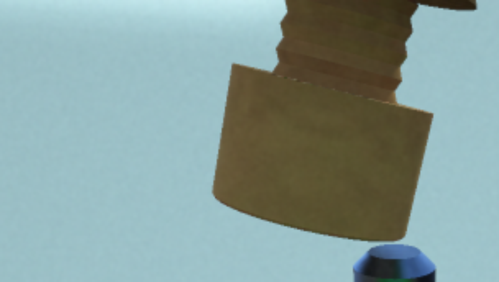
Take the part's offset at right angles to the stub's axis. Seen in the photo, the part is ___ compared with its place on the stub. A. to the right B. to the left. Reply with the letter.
B
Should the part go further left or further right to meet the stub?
right
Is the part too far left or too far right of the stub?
left
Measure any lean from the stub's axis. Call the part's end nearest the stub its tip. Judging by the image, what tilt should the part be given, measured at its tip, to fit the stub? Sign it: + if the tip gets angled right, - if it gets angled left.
13°
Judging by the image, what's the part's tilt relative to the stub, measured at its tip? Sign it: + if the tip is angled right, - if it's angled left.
-13°
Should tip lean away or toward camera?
away
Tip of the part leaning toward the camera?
Yes
